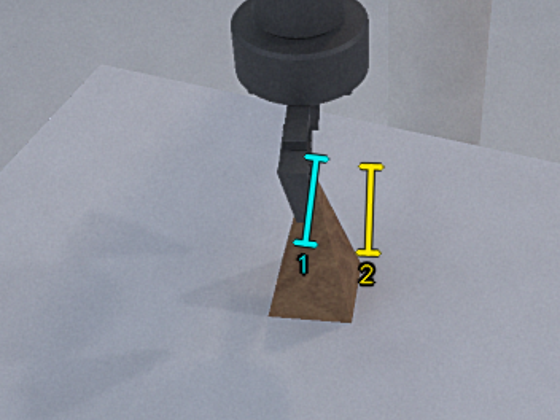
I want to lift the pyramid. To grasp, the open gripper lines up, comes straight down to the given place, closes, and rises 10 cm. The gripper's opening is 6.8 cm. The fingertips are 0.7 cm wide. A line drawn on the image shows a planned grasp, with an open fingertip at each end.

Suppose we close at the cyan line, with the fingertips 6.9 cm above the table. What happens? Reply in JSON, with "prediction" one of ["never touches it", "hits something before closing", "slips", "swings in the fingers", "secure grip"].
{"prediction": "secure grip"}
